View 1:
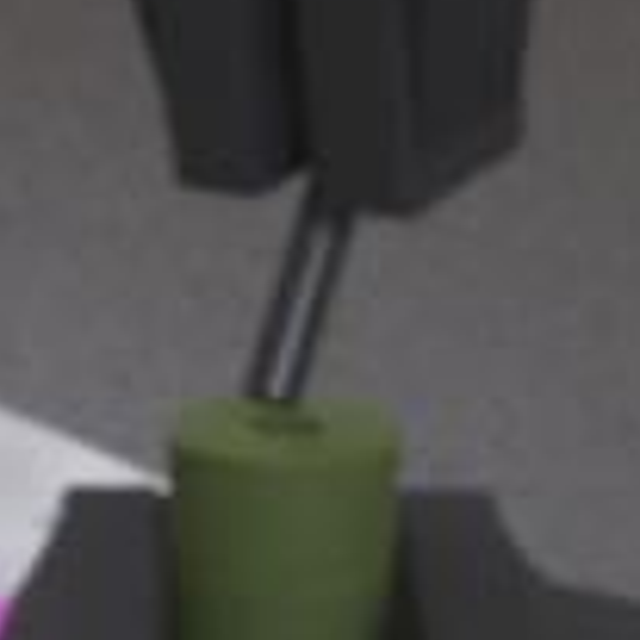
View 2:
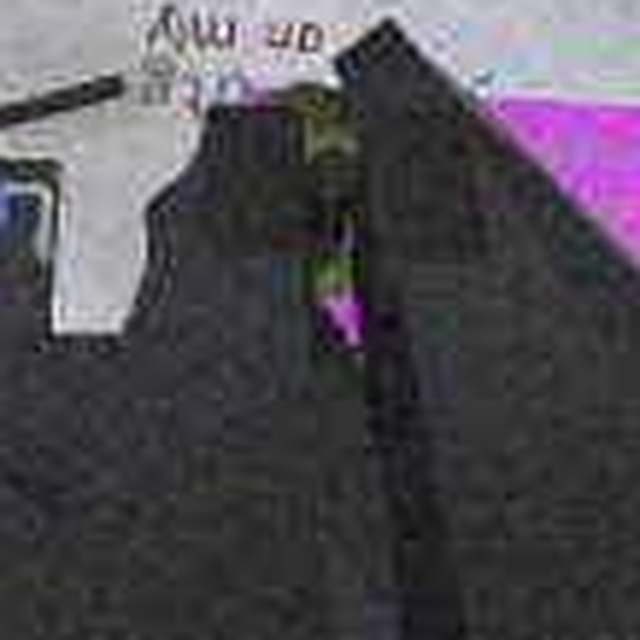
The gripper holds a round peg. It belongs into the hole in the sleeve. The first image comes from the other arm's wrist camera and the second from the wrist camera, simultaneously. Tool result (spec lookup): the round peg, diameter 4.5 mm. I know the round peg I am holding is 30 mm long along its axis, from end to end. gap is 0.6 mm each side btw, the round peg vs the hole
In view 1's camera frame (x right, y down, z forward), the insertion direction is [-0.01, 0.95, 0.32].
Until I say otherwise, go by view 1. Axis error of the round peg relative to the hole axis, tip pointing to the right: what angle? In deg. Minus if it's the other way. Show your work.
Tip at x=269, y=402
10 mm back along its center line: x=308, y=276
If it were straight, that would be at x=273, y=270
The difference has a component of 35.7 px to the right
At about 13.58 px/mm, that's 35.7 / 13.58 = 2.6 mm
Its back end leans asin(2.6 / 10) = 15° that way, so its tip points to the left
Answer: -15
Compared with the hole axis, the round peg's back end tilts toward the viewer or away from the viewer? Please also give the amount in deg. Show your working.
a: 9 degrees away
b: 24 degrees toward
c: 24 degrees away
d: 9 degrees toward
If it were straight, the round peg would be seen about 74° from end-on
It's seen about 98° from end-on
Its back end leans 98 - 74 = 24° away from the viewer, so its tip points toward the viewer
Answer: c
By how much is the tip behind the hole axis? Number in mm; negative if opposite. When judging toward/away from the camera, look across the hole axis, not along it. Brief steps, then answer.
View 1: tip at x=269, y=402, hole at x=284, y=425
View 2: tip at x=319, y=248, hole at x=315, y=217
Let g be the gap along the axis, d the offset away from view 1's camera, and s the offset to the right in view 1
s ≈ -1.2 mm
In view 1 it looks 1.7 mm out along the axis: 0.96 g + 0.28 d = 1.7
In view 2 it looks 3.1 mm out along the axis: 0.27 g - 0.88 d - 0.4 s = 3.1
Solving: g = 2.4 mm, d = -2.2 mm
Answer: -2.2
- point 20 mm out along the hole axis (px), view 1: x=293, y=160
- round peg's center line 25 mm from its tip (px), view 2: x=330, y=186
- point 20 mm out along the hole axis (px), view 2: x=326, y=278
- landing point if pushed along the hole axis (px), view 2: x=317, y=241
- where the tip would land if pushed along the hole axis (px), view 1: x=268, y=433
